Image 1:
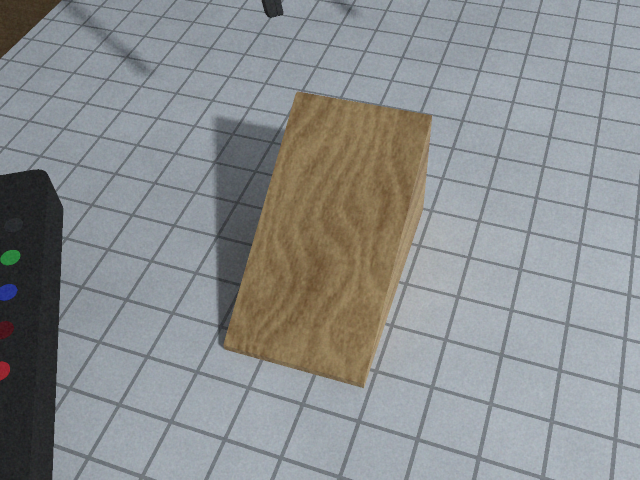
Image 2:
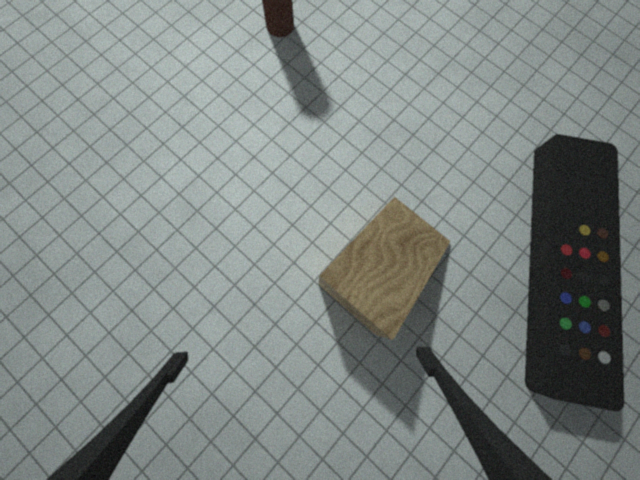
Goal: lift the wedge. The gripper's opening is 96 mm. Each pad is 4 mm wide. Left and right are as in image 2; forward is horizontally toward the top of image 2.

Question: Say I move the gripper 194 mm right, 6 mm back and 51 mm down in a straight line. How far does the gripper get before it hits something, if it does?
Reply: All the way
